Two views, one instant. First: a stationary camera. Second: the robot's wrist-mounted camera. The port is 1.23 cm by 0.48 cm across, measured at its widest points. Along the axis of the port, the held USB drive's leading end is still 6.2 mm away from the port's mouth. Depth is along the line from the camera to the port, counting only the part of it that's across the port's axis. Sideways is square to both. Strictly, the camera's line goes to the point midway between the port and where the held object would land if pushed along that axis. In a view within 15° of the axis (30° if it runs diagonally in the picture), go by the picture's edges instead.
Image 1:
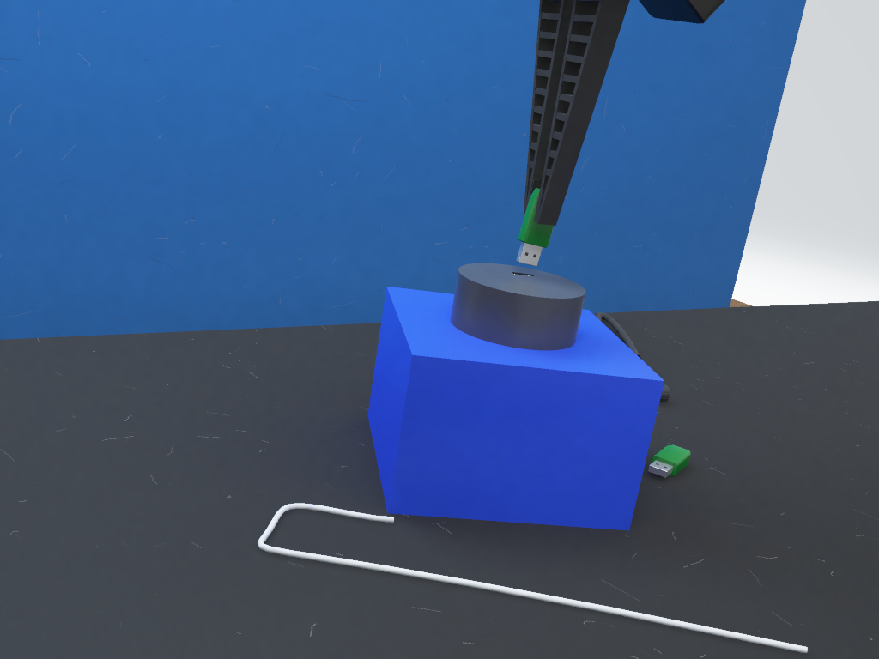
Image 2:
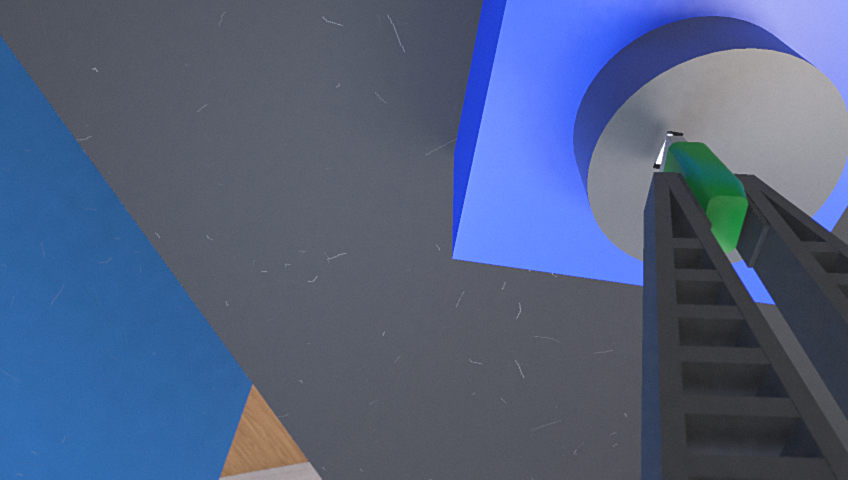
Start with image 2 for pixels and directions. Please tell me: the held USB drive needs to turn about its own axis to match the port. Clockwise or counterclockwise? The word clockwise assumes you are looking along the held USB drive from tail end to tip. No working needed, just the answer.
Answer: Clockwise

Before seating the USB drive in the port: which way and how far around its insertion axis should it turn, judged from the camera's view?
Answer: clockwise 8°

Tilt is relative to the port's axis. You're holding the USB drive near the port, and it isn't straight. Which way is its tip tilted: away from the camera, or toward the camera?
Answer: away

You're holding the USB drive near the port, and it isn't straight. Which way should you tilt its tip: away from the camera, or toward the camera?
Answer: toward
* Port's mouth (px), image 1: [523, 274]
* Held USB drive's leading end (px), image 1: [526, 263]
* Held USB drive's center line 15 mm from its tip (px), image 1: [533, 238]
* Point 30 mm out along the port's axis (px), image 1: [532, 223]
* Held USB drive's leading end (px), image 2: [670, 156]
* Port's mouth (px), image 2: [667, 150]
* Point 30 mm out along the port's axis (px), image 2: [700, 206]
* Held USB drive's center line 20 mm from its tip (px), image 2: [691, 183]
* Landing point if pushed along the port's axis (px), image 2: [664, 146]
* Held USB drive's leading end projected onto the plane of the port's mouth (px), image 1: [524, 273]

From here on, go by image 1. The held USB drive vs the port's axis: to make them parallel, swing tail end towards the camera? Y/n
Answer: Yes

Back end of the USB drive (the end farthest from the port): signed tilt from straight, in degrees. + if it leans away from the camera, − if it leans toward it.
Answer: 5°

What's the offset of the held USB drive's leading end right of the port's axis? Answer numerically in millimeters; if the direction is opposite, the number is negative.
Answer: 0.9

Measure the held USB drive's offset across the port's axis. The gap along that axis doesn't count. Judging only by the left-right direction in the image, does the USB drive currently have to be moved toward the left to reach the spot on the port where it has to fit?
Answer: Yes
